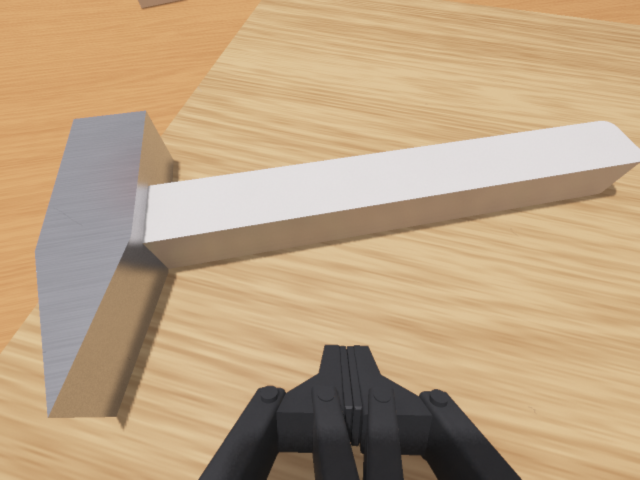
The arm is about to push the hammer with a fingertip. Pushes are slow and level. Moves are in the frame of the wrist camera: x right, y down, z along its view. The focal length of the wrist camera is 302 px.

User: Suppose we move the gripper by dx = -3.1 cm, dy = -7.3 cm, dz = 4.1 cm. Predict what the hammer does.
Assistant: It slides, and turns counterclockwise by about 30° (seen from above).
